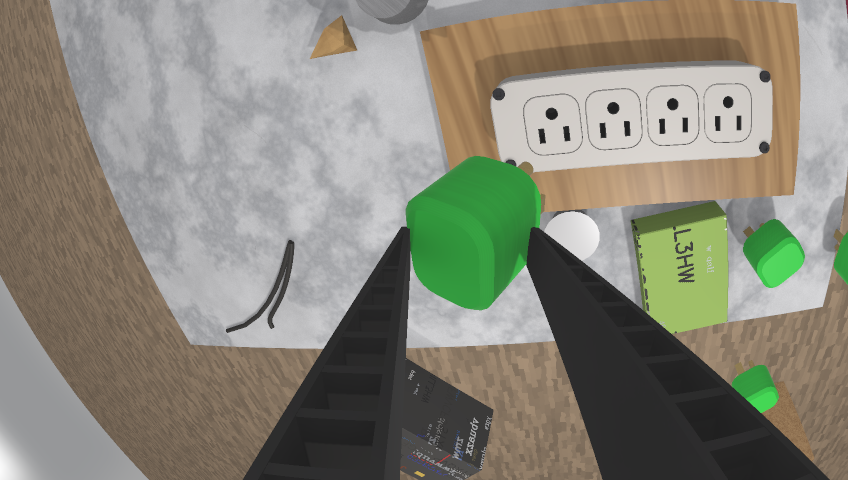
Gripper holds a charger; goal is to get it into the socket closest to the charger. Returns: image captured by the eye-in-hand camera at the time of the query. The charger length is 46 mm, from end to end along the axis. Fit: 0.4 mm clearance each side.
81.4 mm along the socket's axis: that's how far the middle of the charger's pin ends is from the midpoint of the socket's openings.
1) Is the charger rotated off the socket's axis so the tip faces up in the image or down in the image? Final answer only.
up

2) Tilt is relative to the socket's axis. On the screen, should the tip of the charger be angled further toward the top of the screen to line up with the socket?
No

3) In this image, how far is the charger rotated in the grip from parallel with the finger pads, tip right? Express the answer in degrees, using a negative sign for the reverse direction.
+39.0

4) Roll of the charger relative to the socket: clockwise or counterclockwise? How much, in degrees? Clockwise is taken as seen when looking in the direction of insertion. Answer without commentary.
clockwise, 11.9 deg

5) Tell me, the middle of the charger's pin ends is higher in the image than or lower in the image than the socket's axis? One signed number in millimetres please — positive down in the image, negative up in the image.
+2

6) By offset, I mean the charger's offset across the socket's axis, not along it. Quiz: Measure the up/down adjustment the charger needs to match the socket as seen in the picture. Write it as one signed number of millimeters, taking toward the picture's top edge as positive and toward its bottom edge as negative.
+2 mm

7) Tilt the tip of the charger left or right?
Left

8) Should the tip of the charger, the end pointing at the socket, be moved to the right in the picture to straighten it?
No

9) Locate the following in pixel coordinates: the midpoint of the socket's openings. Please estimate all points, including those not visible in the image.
(553, 125)

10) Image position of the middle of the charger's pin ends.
(527, 183)

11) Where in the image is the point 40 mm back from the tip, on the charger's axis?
(456, 249)

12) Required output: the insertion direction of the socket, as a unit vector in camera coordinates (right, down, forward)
[0.26, -0.48, 0.84]

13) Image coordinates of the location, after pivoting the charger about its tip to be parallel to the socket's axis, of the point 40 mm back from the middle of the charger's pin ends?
(521, 239)

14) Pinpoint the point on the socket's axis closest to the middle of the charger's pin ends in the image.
(559, 180)

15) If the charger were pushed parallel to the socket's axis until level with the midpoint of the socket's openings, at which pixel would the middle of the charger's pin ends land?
(532, 127)
